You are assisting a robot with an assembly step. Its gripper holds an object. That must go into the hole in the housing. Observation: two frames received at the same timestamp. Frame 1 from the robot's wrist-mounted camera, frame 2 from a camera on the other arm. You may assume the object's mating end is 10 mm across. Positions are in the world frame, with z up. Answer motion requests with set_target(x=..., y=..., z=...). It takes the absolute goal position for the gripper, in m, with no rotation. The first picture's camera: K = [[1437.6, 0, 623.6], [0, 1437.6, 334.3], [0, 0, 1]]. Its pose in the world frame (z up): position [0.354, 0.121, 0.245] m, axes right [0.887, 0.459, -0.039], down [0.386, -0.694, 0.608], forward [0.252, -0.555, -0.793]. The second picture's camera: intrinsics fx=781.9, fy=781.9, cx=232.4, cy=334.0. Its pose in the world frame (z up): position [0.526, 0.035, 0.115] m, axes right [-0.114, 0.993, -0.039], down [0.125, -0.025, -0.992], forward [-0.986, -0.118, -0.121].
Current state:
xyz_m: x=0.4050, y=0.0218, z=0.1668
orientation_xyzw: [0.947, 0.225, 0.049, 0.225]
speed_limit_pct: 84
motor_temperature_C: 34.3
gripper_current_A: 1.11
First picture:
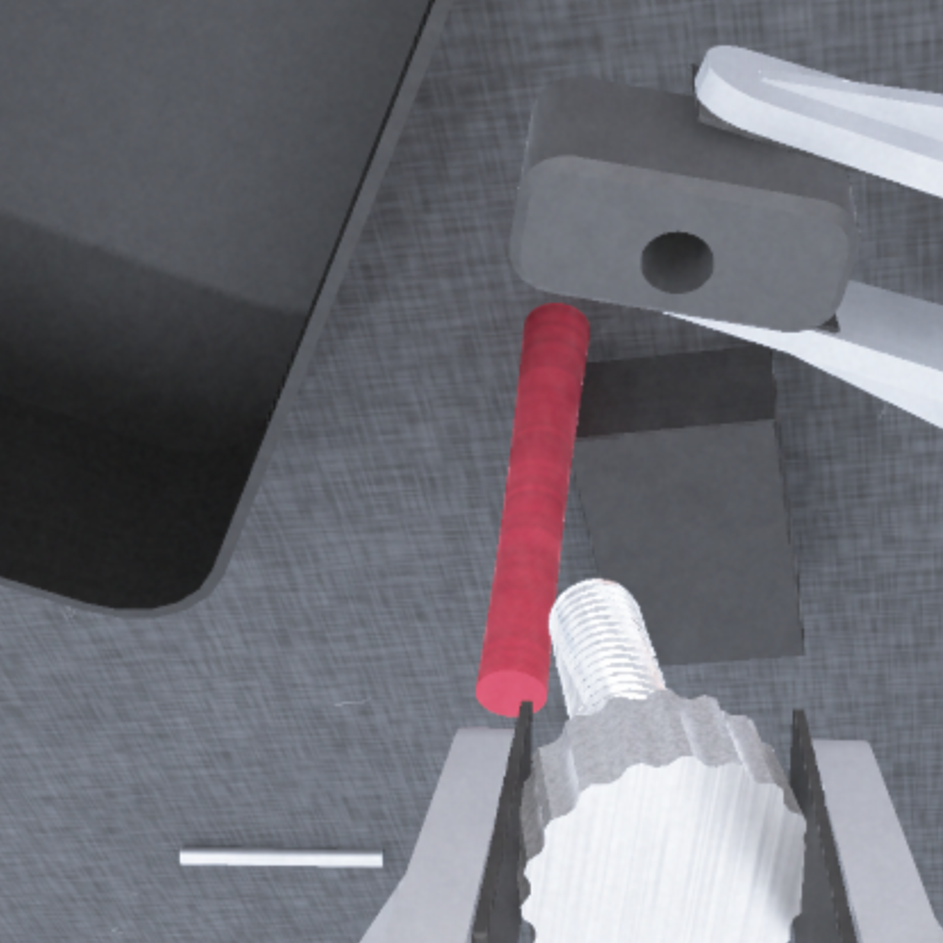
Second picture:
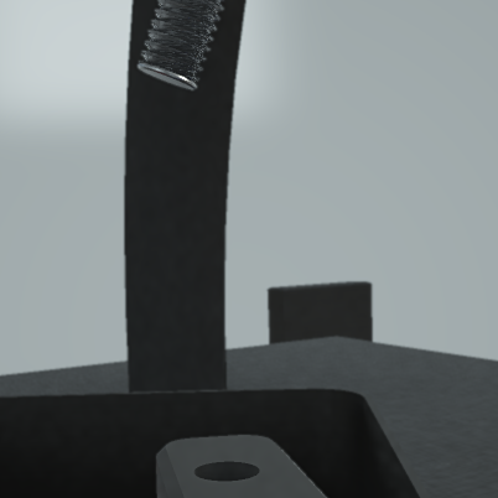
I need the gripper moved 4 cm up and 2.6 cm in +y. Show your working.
Now at x=0.4050, y=0.0218, z=0.1668
Move by x=0.0000, y=0.0260, z=0.0400
x: 0.4050 + 0.0000 = 0.4050
y: 0.0218 + 0.0260 = 0.0478
z: 0.1668 + 0.0400 = 0.2068
=> set_target(x=0.4050, y=0.0478, z=0.2068)
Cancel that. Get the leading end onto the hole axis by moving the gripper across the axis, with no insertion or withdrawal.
set_target(x=0.4104, y=0.0308, z=0.1666)
